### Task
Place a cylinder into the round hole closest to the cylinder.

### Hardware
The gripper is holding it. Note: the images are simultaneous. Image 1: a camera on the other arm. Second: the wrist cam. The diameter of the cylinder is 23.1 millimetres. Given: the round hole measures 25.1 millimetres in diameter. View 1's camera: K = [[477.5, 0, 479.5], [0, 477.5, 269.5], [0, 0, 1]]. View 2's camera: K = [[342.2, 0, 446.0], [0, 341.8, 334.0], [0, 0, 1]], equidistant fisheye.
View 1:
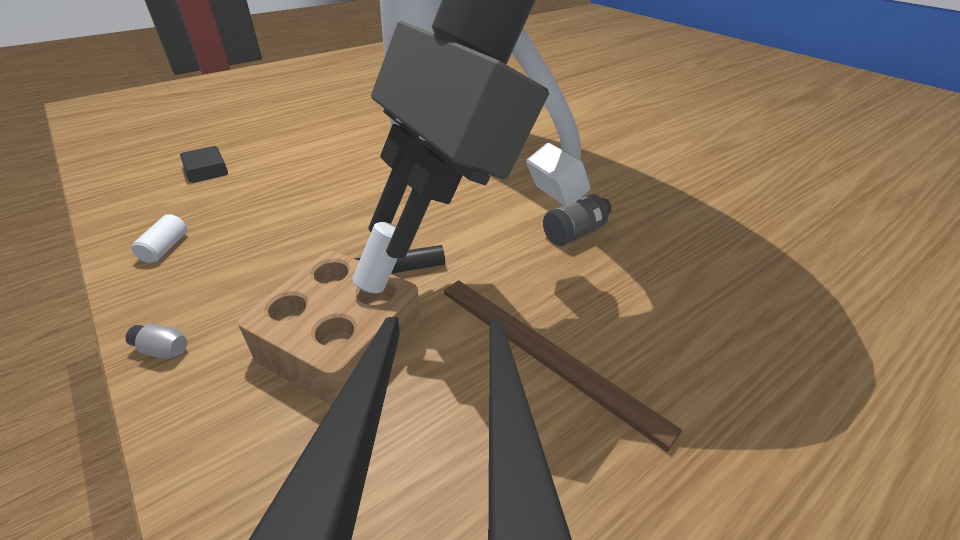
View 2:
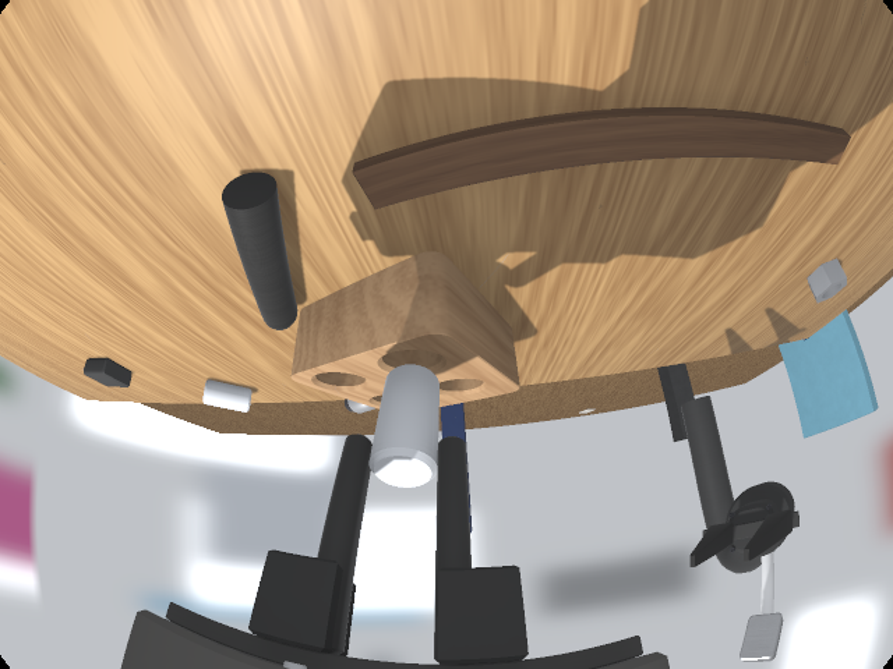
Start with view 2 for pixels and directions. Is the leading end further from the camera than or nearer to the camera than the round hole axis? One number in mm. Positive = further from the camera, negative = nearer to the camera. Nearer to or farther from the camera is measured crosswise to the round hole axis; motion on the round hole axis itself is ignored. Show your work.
View 2: leading end at x=412, y=382, round hole at x=412, y=363
View 1: leading end at x=367, y=285, round hole at x=376, y=290
Let g be the gap along the axis, d the offset away from view 2's camera, and s the offset to the right in view 2
s ≈ 0.1 mm
In view 2 it looks 8.1 mm out along the axis: 0.93 g + 0.37 d = 8.1
In view 1 it looks -5.2 mm across the axis (right is positive): -0.98 d + 0.17 s = -5.2
Solving: g = 6.6 mm, d = 5.3 mm
So: 5.3
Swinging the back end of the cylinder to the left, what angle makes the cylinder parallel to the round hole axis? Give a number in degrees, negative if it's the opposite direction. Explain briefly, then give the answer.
Leading end at x=412, y=382
30 mm back along its center line: x=406, y=436
If it were straight, that would be at x=414, y=452
The difference has a component of 7.0 px to the left
At about 2.62 px/mm, that's 7.0 / 2.62 = 2.7 mm
Its back end leans asin(2.7 / 30) = 5° that way, so its leading end points to the right
So: -5
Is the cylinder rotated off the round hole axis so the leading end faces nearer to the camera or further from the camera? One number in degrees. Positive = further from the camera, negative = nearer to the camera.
31
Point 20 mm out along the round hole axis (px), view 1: x=372, y=269
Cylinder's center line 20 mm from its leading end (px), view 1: x=377, y=261
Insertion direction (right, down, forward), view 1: [-0.01, 0.76, 0.65]
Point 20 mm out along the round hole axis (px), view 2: x=413, y=410
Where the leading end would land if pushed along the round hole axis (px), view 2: x=412, y=368
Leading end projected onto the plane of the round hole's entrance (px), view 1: x=368, y=292
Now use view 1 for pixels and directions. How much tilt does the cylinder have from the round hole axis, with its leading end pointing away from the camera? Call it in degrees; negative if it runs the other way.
-11
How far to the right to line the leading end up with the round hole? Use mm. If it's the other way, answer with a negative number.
5.2
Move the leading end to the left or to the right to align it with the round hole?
Right
